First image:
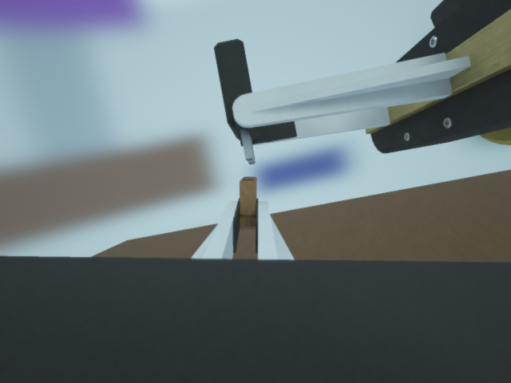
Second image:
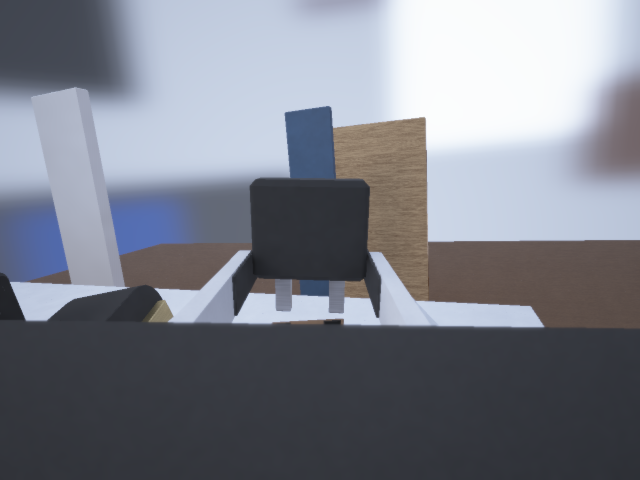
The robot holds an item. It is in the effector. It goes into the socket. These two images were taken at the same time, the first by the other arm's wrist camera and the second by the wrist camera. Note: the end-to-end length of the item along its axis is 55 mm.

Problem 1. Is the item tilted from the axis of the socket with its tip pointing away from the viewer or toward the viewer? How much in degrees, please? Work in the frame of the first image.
toward, 6°

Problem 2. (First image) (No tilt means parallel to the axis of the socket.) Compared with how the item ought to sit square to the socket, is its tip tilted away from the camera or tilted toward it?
Toward it

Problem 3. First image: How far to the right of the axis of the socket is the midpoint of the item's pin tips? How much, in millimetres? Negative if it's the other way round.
1.1

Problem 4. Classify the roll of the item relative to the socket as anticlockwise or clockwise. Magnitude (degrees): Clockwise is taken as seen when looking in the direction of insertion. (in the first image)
clockwise, 1°

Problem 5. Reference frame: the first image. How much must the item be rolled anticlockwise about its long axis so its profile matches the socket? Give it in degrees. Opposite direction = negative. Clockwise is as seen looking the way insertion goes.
1

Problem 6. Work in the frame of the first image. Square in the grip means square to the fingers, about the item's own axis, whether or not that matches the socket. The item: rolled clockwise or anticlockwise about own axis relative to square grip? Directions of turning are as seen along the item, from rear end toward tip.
clockwise

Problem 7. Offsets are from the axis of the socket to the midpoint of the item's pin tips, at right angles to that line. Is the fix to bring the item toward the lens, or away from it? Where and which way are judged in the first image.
Toward the lens, 2.3 mm.

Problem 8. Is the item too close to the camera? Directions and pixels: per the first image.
No.

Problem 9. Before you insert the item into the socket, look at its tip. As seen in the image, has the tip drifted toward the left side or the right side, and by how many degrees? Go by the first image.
The right side, 11 degrees

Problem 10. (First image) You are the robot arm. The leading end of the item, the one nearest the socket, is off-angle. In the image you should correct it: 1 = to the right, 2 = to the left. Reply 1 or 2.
2
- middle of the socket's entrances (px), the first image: (249, 178)
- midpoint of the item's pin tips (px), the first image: (251, 162)
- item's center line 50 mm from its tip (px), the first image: (234, 69)
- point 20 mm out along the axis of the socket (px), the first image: (249, 139)
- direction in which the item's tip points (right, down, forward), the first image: [0.18, 0.98, 0.01]
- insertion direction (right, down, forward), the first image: [-0.01, 0.99, 0.11]
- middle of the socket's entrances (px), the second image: (306, 325)
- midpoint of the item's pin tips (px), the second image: (310, 310)
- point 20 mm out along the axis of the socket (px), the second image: (301, 286)
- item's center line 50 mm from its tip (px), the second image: (310, 191)
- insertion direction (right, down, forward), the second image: [0.09, 0.90, 0.42]
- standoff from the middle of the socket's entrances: 8.6 mm
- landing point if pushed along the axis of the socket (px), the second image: (312, 326)
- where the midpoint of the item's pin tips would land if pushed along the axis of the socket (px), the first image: (251, 178)
